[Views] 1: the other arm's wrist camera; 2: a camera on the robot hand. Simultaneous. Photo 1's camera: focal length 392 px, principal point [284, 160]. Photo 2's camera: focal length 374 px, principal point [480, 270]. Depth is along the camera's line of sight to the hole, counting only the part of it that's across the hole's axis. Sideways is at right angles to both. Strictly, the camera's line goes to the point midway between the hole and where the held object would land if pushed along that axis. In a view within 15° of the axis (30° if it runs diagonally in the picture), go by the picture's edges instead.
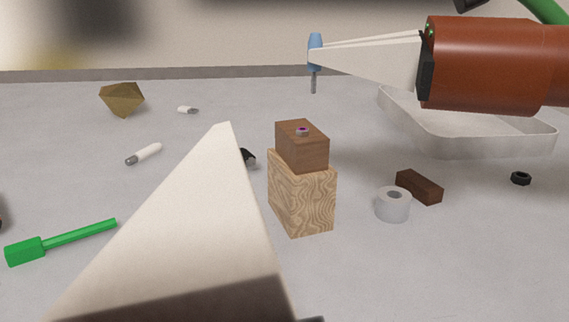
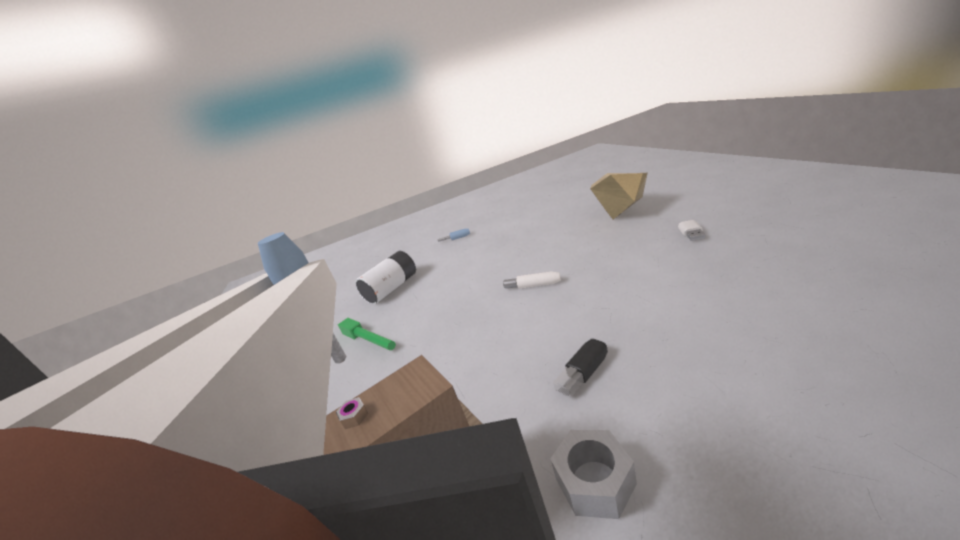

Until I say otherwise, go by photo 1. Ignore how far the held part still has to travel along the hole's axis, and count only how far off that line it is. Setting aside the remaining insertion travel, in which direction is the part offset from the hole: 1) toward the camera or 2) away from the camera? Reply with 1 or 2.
2

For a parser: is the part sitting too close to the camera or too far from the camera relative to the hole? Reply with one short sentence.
It is too far from the camera.

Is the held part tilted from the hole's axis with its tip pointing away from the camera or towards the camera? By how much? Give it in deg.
0°

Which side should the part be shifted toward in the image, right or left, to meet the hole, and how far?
Left, 7.5 mm
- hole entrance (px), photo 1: [302, 128]
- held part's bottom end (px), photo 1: [313, 93]
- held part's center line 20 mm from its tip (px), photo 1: [314, 67]
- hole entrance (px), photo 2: [349, 407]
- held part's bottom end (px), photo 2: [341, 360]
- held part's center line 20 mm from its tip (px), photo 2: [312, 310]
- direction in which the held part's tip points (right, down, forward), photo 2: [0.26, 0.86, 0.45]
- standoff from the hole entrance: 25.7 mm
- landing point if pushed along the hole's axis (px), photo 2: [372, 414]
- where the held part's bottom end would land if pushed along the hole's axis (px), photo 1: [312, 124]
